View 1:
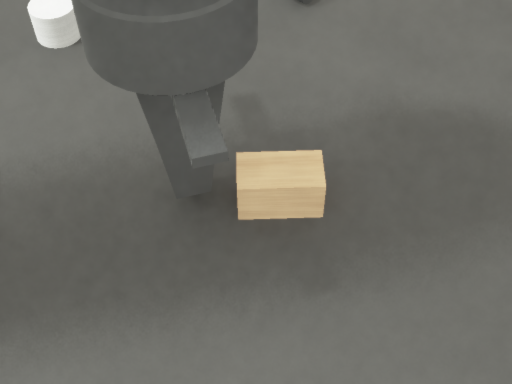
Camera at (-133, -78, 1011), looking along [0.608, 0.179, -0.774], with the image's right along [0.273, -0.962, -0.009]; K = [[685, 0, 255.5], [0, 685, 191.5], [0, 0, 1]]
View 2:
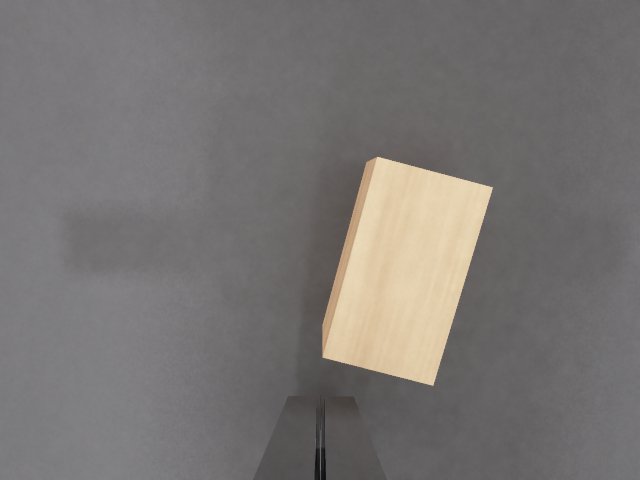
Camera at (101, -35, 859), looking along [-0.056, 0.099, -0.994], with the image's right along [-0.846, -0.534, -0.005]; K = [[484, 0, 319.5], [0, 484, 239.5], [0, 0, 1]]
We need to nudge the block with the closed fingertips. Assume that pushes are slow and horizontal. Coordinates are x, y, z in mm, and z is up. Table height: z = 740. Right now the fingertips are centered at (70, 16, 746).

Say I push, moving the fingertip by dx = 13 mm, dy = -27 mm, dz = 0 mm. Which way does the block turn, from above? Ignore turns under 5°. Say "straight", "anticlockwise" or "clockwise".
clockwise

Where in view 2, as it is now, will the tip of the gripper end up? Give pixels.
(334, 308)

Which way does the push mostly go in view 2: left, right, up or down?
up

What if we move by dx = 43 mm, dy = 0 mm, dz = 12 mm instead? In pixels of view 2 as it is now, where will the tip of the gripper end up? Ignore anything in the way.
(150, 353)
